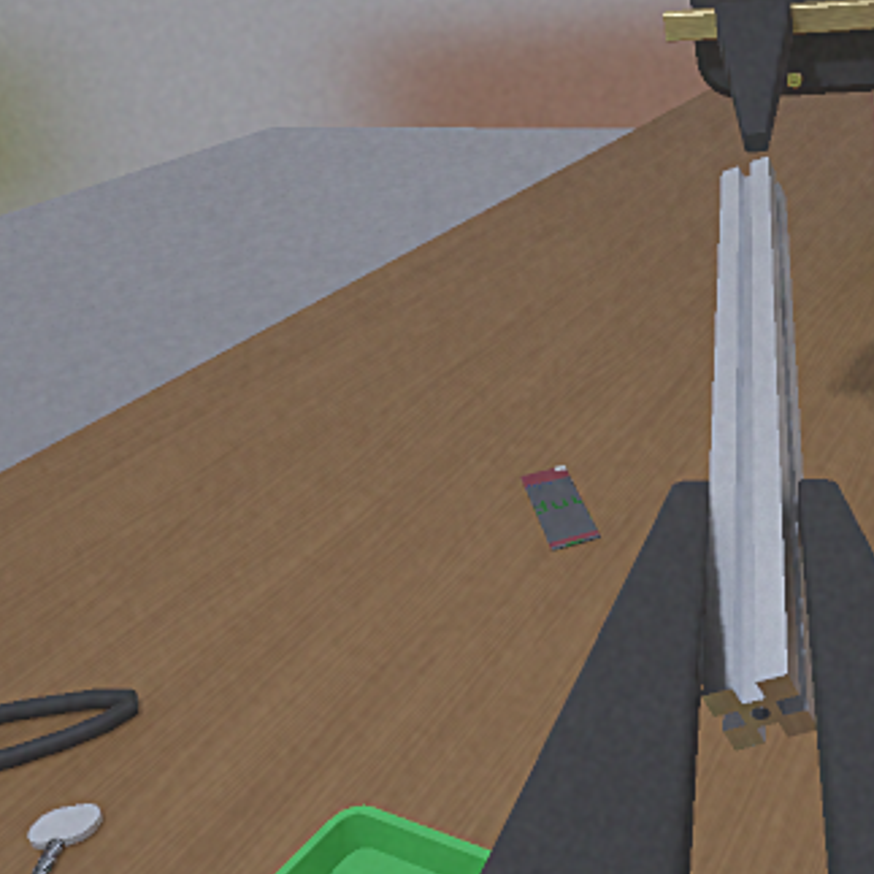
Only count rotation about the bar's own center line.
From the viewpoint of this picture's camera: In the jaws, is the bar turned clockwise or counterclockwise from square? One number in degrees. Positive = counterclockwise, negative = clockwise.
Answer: 21
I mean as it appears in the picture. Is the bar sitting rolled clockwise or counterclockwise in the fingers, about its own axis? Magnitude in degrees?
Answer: counterclockwise, 21°
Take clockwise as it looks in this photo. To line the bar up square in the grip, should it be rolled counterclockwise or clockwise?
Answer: clockwise
